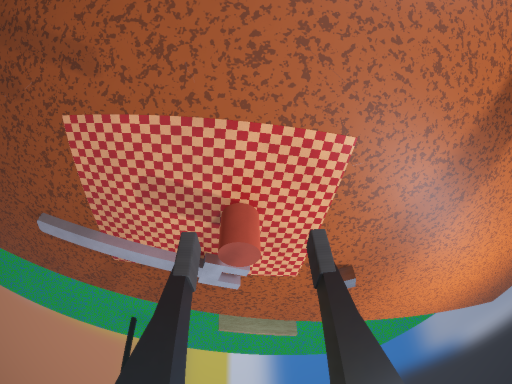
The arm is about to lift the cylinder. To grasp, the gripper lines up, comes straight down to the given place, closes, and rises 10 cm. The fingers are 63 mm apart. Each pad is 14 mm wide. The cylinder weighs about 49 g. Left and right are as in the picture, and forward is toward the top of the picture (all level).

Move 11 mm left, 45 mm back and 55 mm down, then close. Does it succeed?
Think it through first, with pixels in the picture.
Open fingertips: (203, 224) and (276, 223)
Their height above the table: 32 mm
Way in: clear.
The fingers overlap it by 16 mm from their tips.
They only catch its edge, so the first finger pushes it aside.
Answer: No.

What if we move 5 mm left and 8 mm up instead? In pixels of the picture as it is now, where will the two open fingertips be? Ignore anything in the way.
(188, 251) and (300, 249)

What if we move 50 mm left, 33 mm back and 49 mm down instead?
(156, 218) and (230, 218)

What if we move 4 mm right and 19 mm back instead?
(210, 259) and (308, 257)

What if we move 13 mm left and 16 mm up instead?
(173, 262) and (289, 262)

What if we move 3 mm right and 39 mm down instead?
(211, 196) and (302, 194)

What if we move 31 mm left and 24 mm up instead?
(139, 273) and (254, 276)

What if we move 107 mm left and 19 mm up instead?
(49, 254) and (122, 263)

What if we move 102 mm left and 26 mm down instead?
(80, 209) and (150, 209)
